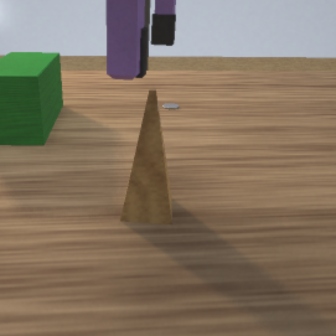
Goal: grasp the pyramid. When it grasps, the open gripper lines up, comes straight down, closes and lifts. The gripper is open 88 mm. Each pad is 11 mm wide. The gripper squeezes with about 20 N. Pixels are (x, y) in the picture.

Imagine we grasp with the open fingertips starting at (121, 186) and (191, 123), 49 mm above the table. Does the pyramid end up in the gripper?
No
